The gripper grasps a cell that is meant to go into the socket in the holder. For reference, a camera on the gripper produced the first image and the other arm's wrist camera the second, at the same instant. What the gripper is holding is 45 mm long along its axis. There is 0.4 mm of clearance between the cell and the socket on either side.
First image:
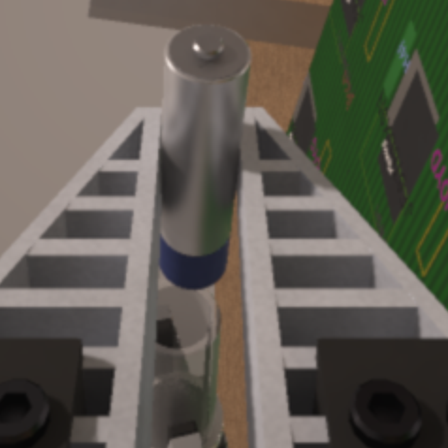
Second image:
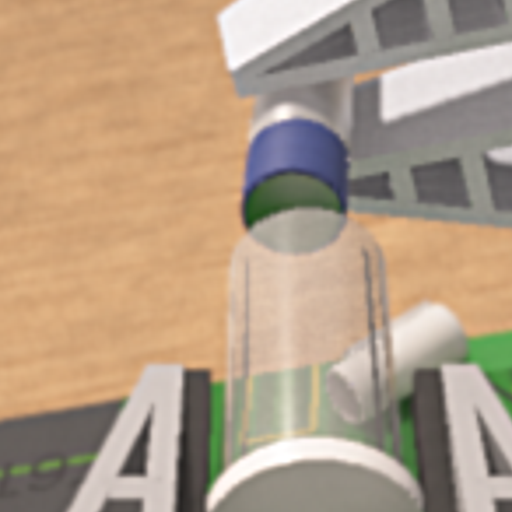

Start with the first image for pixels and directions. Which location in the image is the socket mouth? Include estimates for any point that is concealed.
[177, 315]
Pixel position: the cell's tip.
[192, 260]
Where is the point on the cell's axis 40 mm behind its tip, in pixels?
[206, 74]
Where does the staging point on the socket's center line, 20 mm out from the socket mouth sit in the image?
[178, 234]
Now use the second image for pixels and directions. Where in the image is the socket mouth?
[307, 269]
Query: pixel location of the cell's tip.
[293, 214]
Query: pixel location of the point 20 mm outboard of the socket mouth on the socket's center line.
[304, 143]
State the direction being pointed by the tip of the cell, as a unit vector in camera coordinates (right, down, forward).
[-0.04, 0.47, -0.88]
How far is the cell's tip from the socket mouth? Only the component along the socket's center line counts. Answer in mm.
11.7 mm
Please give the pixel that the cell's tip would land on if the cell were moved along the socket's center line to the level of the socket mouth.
[295, 292]
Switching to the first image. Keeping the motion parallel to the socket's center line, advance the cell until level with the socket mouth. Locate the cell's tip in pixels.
[191, 306]
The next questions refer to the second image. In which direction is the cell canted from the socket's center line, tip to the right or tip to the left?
left
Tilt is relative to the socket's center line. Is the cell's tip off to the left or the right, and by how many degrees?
The left, 4°
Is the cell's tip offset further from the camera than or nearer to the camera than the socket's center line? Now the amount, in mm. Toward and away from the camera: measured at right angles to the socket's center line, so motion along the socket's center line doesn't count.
further, 2.6 mm
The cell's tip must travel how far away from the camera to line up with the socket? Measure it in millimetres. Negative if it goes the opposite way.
-2.6
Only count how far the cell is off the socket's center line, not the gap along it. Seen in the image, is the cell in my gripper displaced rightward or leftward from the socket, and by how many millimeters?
Leftward, 1.2 mm
